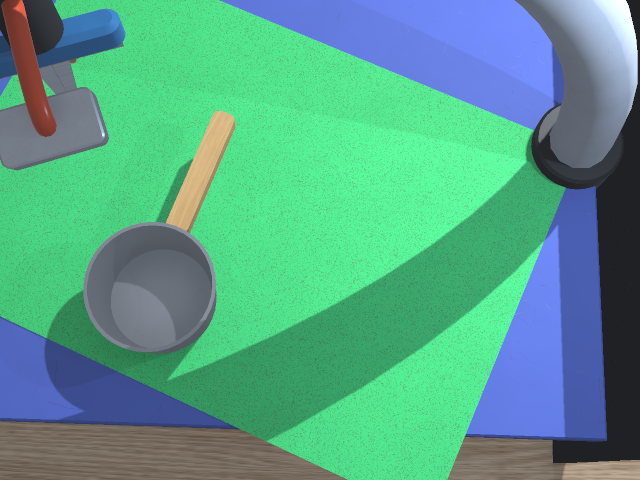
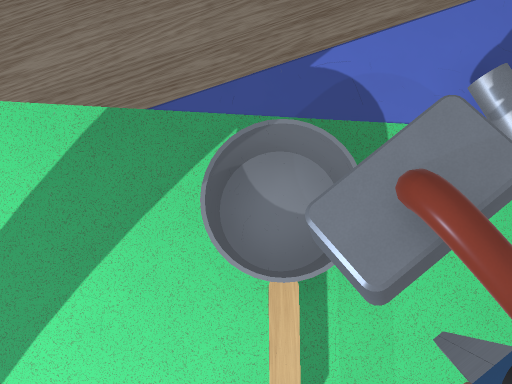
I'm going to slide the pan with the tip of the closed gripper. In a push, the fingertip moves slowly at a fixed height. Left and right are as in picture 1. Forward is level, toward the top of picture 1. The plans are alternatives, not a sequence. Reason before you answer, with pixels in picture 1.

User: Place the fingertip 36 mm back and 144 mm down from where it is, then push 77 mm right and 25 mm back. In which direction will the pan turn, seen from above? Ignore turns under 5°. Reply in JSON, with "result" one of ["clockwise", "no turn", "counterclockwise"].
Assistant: Center of mass: [160, 286]
Path: [116, 208] to [195, 233]
Looking along the push, its line passes 54 mm left of the center of mass.
Pushing on the left turns it clockwise.
Answer: {"result": "clockwise"}

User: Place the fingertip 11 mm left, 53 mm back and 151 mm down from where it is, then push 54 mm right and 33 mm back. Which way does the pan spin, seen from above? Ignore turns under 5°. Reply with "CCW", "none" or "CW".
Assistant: Center of mass: [160, 286]
Path: [105, 226] to [160, 260]
Looking along the push, its line passes 19 mm left of the center of mass.
Pushing on the left turns it clockwise.
Answer: CW

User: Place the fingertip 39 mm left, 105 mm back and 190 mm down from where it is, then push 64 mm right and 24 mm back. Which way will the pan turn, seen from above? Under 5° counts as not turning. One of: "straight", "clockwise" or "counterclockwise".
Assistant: Center of mass: [160, 286]
Path: [83, 288] to [147, 312]
Looking along the push, its line passes 27 mm right of the center of mass.
Pushing on the right turns it counterclockwise.
Answer: counterclockwise

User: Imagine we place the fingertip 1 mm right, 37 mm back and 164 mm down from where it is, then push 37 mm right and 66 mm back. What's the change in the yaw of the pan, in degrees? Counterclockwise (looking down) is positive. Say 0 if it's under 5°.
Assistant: Center of mass: [160, 286]
Path: [122, 214] to [157, 280]
The line of the push goes through the center of mass.
That leaves almost no lever to turn it.
Answer: 0

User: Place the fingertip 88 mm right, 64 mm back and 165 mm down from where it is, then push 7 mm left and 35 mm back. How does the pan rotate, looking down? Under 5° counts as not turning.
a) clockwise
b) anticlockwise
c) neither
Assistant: Center of mass: [160, 286]
Path: [211, 240] to [202, 276]
Looking along the push, its line passes 39 mm left of the center of mass.
Pushing on the left turns it clockwise.
Answer: a
